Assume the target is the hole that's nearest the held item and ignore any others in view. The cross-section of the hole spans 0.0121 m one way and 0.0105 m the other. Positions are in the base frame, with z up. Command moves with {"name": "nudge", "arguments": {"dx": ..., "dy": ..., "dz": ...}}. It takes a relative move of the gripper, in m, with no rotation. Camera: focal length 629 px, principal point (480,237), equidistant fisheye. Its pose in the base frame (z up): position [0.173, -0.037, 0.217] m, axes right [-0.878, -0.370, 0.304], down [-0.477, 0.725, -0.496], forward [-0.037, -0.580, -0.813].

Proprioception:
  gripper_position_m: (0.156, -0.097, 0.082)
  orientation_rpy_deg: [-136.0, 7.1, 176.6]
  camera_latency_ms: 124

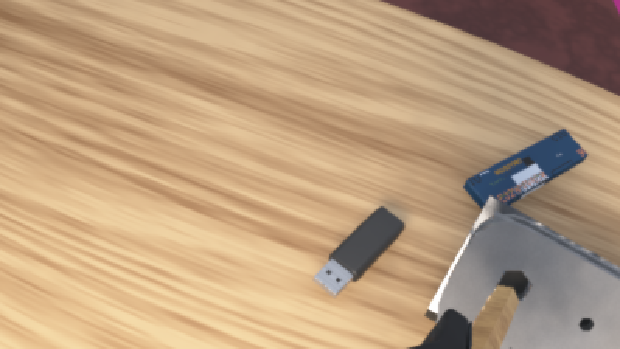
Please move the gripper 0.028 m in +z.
{"name": "nudge", "arguments": {"dx": 0.000, "dy": 0.000, "dz": 0.028}}

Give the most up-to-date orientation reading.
[-136.0, 7.1, 176.6]
